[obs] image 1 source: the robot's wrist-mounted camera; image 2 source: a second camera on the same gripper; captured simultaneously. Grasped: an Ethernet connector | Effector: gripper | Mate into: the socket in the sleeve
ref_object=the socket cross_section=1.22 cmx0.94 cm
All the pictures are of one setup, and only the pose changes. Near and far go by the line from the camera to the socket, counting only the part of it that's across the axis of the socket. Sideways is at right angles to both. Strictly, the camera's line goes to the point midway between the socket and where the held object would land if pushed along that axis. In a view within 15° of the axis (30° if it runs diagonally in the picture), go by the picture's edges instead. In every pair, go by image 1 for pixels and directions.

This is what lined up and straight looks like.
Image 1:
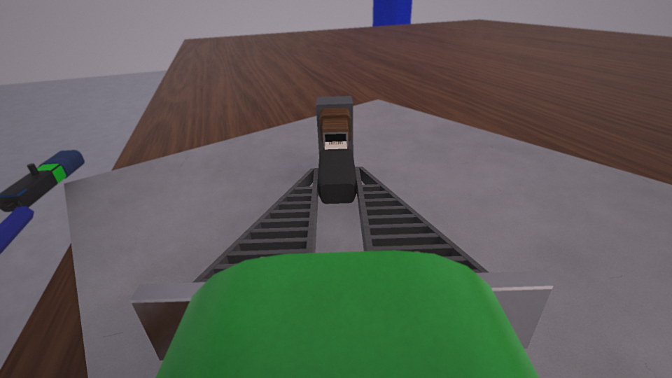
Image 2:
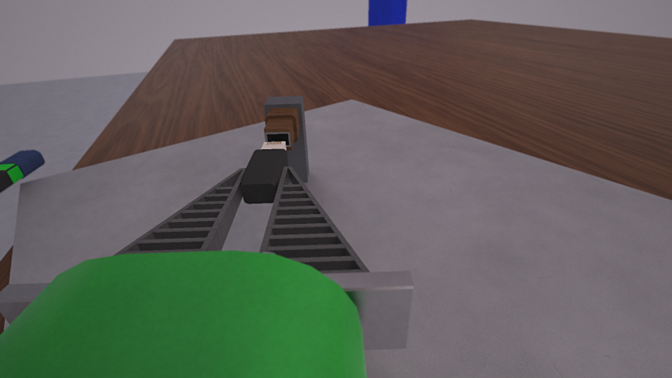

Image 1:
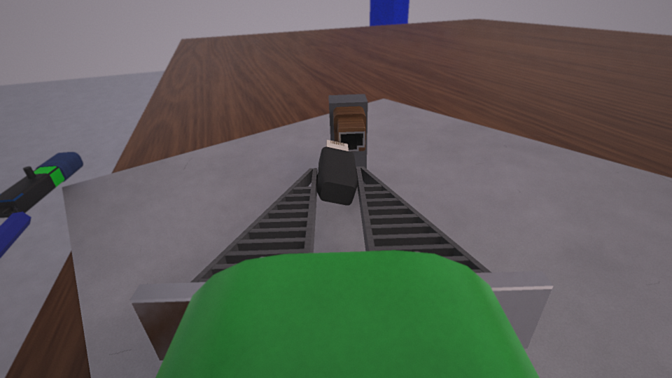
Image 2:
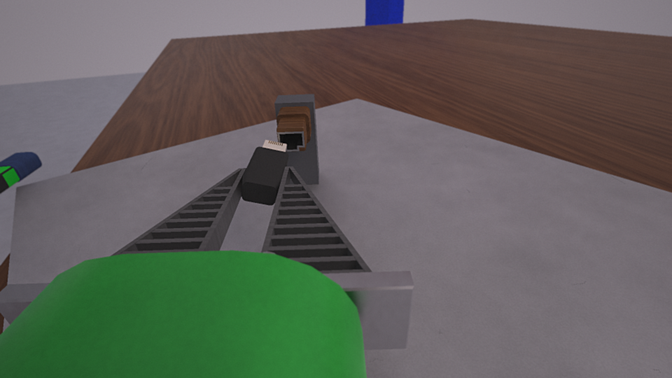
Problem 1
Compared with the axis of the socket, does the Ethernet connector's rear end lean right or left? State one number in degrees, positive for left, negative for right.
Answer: +1

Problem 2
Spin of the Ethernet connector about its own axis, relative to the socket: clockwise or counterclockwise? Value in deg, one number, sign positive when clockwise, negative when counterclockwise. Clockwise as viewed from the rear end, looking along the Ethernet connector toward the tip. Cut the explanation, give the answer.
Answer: +15

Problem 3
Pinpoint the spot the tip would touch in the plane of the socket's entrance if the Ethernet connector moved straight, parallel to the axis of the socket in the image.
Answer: (335, 146)

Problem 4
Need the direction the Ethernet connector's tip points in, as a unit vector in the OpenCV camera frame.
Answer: [-0.01, -0.51, 0.86]

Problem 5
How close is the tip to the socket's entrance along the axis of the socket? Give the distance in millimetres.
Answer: 1.2 mm

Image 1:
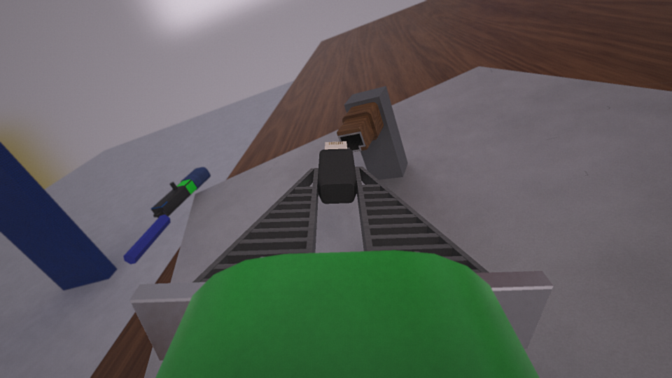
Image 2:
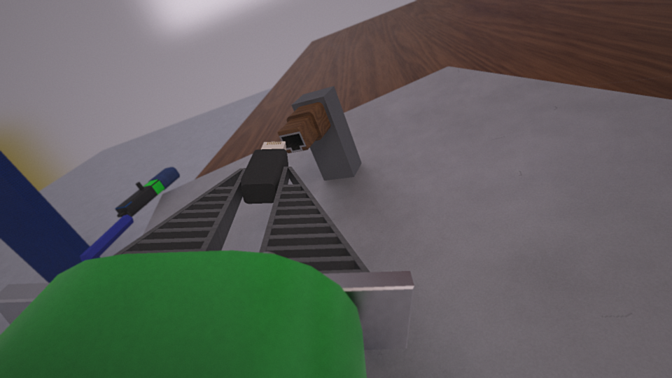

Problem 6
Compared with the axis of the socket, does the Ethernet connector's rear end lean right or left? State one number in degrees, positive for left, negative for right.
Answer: -14

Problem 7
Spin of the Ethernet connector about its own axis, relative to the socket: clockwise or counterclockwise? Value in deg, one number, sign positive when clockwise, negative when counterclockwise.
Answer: +18

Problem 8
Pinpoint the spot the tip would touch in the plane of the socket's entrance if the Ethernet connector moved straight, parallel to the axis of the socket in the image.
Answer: (340, 140)

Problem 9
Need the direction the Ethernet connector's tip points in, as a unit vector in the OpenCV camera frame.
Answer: [-0.01, -0.51, 0.86]

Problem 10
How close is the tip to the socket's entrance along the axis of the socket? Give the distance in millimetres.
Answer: 8.3 mm

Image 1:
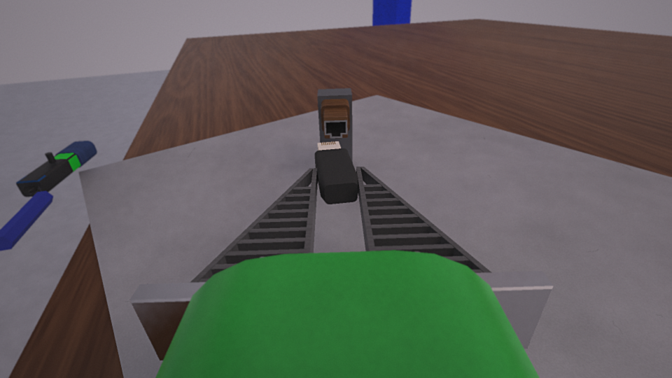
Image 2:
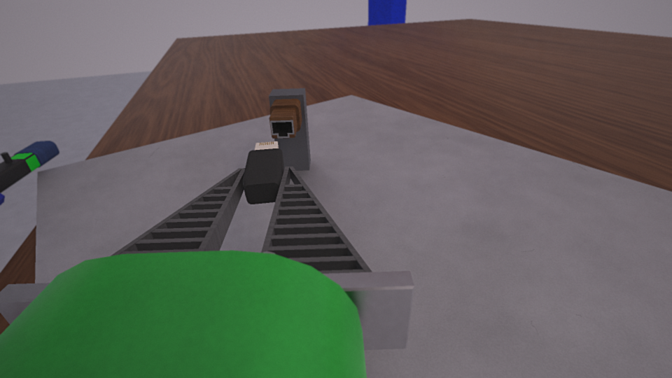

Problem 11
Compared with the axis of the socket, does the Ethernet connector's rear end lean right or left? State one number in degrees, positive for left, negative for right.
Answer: -7

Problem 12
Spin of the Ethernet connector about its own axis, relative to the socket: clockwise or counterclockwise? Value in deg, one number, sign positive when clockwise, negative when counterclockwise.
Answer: 0

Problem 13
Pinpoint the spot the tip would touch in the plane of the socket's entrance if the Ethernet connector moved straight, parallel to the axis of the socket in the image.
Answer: (328, 129)

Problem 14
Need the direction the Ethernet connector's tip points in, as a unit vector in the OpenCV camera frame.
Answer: [-0.13, -0.50, 0.85]

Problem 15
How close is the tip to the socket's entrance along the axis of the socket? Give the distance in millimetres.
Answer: 28.4 mm

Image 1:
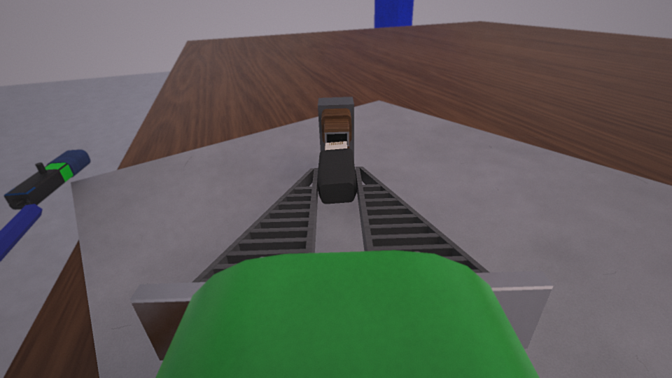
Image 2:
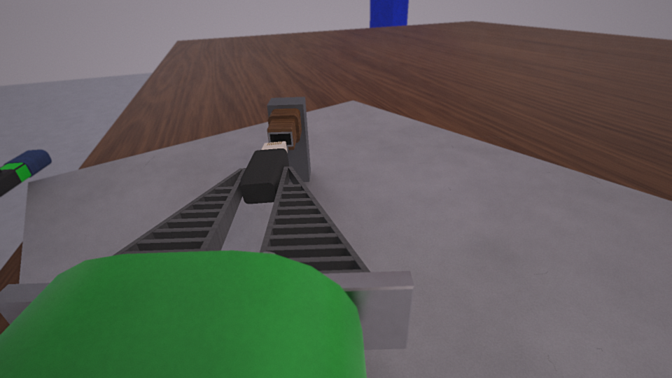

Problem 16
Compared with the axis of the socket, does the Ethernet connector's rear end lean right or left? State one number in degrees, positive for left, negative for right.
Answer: 0

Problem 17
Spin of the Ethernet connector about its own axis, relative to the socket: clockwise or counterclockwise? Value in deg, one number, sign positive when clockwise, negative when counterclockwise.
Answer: -3

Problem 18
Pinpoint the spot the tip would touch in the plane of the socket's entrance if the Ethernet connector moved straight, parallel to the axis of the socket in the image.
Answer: (336, 137)

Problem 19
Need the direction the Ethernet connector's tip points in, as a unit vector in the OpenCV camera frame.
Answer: [0.00, -0.50, 0.87]

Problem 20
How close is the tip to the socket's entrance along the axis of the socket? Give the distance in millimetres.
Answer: 15.2 mm
